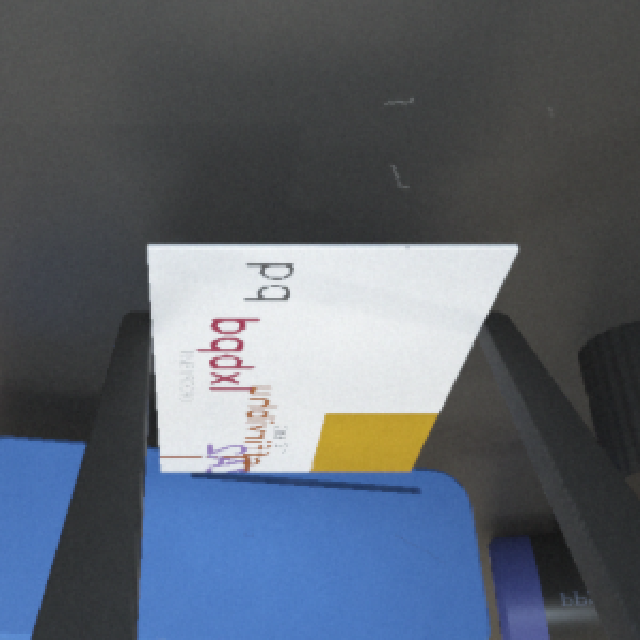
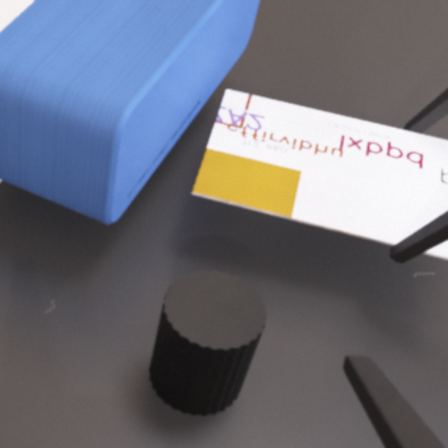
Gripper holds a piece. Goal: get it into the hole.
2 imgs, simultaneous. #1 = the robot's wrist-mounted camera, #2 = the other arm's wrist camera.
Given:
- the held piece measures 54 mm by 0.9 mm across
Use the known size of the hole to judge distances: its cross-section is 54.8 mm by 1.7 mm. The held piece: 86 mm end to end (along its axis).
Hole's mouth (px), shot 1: (308, 482)
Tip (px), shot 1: (285, 470)
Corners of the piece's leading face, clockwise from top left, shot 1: (167, 468), (402, 468), (403, 472), (167, 472)
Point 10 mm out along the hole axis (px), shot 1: (321, 466)
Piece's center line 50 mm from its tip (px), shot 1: (308, 362)
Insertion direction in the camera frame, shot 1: [-0.20, 0.53, 0.82]
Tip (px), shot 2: (209, 138)
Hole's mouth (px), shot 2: (165, 146)
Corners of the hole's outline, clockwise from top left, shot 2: (199, 100), (198, 104), (128, 197), (129, 193)
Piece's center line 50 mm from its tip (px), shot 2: (367, 176)
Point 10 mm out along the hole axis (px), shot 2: (194, 157)
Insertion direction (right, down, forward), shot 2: [-0.87, -0.40, 0.30]
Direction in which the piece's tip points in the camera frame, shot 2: [-0.95, -0.27, 0.17]
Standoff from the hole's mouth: 11.3 mm
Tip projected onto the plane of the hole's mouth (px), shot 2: (177, 126)
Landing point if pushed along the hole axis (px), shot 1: (271, 488)
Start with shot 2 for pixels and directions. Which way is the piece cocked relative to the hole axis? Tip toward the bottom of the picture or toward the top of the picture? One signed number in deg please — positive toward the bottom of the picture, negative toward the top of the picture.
7
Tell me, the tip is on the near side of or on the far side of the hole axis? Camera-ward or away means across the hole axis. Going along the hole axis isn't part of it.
Far side
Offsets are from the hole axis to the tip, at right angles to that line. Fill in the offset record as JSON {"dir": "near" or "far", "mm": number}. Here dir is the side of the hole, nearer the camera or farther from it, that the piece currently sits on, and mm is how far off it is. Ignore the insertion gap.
{"dir": "far", "mm": 5.5}
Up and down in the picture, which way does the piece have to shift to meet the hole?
Down
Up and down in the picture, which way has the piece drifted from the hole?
Up
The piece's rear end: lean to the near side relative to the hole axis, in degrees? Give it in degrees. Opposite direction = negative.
-9
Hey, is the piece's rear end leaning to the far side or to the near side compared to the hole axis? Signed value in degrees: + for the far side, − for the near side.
9
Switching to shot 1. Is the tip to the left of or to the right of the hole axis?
Left
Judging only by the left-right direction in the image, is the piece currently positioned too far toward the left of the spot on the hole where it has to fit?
Yes
